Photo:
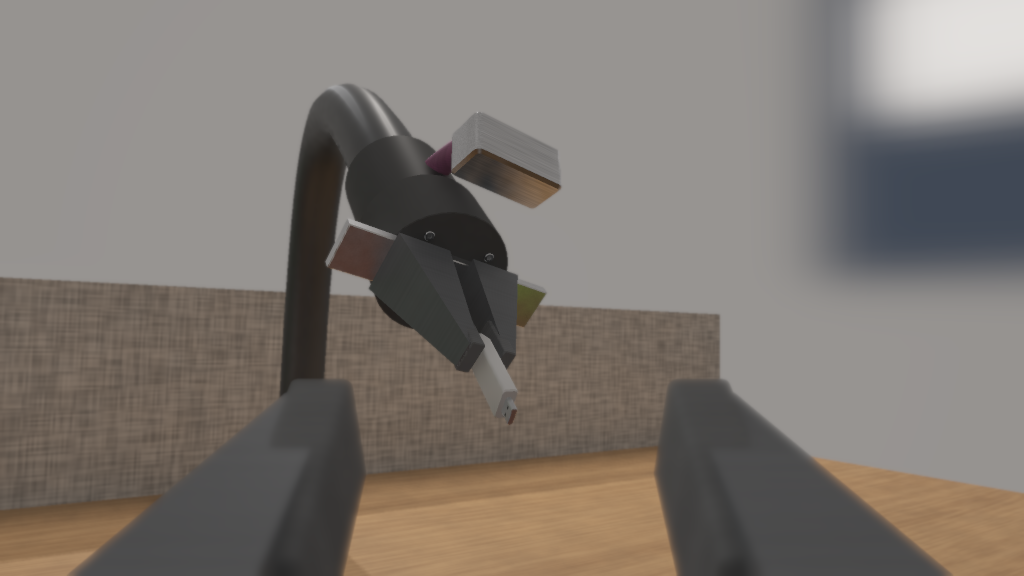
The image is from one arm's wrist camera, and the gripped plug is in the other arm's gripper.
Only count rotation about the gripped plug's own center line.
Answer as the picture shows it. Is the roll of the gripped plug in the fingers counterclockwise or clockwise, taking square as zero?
Counterclockwise
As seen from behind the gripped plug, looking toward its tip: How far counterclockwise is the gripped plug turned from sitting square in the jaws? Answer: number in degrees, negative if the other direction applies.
-16
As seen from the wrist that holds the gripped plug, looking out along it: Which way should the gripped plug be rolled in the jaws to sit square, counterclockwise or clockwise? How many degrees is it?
Counterclockwise, 16°
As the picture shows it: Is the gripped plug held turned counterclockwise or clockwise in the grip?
Counterclockwise
